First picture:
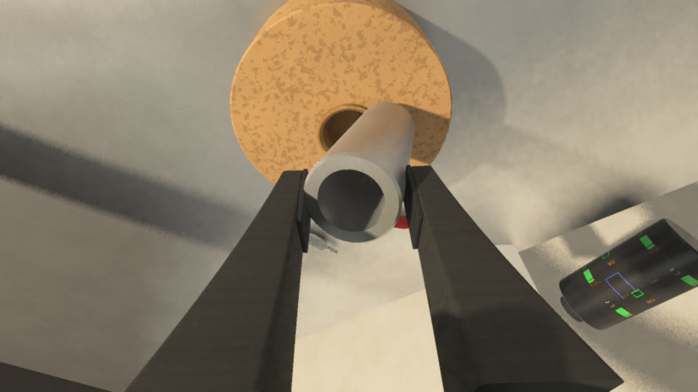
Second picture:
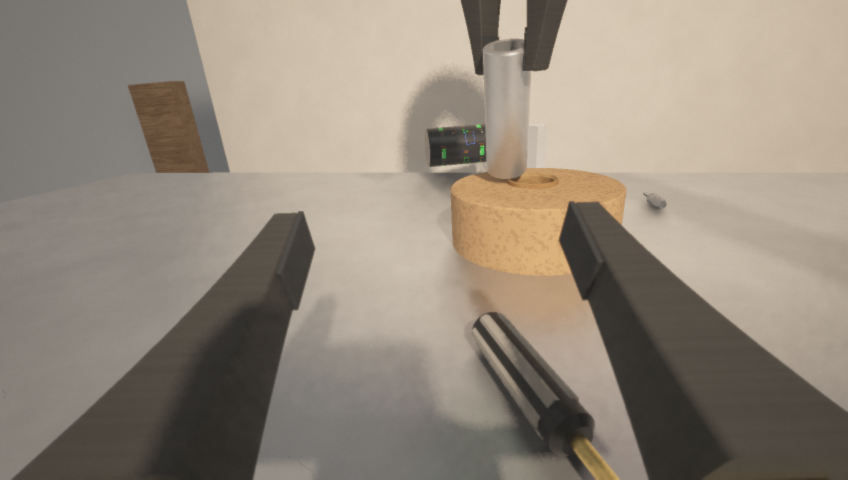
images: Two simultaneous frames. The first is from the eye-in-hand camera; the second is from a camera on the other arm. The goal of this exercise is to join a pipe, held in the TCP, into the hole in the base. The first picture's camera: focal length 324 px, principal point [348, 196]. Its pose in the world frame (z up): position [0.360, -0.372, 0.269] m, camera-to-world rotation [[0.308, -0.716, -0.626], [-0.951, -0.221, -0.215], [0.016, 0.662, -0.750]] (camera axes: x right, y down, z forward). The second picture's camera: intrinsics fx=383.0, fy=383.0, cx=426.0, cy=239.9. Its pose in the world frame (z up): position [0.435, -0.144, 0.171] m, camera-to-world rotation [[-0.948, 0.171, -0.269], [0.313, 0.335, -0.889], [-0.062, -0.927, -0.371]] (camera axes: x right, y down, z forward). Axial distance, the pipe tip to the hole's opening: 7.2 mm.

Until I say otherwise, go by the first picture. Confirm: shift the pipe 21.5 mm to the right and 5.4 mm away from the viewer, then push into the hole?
No. That move goes the wrong way. Swing the pipe's tail end 11.3° to the right and 17.8° away from the viewer, pivoting on its tip. Move the pipe 21.5 mm to the left and 5.4 mm away from the viewer. Then slide it straight in.
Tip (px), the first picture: [386, 130]
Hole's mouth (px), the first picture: [349, 136]
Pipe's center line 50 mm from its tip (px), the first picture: [372, 158]
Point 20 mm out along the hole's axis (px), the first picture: [350, 155]
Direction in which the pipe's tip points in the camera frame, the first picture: [0.22, -0.42, 0.88]
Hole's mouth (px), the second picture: [532, 178]
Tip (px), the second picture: [506, 167]
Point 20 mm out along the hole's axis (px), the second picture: [533, 153]
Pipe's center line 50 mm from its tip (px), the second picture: [506, 109]
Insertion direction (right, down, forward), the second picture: [0.06, 0.93, 0.37]
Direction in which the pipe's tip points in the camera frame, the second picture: [0.14, 0.73, 0.67]
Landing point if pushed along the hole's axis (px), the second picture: [506, 176]
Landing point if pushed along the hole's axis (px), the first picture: [384, 124]

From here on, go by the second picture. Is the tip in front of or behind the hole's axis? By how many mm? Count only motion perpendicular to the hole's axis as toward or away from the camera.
Behind, 7.2 mm

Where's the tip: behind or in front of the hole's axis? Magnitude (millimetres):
Behind, 7.2 mm
